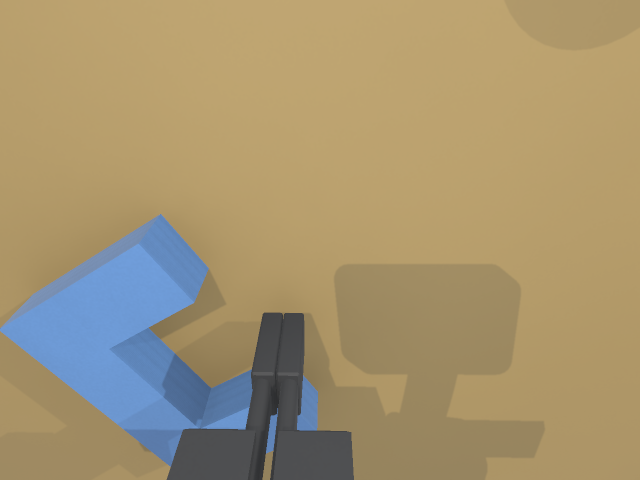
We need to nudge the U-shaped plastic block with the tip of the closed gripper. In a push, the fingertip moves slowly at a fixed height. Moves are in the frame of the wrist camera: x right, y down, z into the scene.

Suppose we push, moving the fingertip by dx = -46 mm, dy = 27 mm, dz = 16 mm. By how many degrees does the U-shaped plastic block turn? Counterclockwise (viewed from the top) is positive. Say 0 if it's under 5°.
-31

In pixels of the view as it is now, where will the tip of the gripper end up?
[138, 410]

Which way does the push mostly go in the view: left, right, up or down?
left

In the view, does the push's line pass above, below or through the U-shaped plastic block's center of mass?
Below it
